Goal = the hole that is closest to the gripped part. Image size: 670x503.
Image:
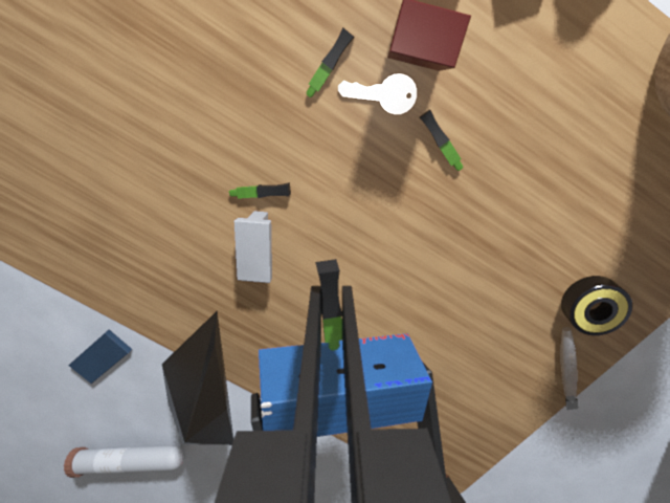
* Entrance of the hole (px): [343, 371]
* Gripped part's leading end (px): [334, 348]
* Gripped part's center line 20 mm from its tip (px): [331, 313]
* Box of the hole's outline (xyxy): [336, 367, 349, 374]
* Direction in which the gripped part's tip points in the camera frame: [0.05, 0.83, 0.55]
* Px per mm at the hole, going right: 2.2
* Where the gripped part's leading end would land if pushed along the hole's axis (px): [332, 372]

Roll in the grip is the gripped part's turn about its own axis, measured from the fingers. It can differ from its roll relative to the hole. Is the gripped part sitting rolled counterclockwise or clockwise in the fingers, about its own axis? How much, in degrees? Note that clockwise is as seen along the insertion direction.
Unclear from this view: probably between 3.0 deg clockwise and 26.0 deg counterclockwise. I'd look again from closer, or from another side.

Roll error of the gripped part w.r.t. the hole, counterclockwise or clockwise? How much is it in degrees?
Hard to tell from this view: somewhere between 16.0 deg clockwise and 12.0 deg counterclockwise. A closer look or another angle would help.
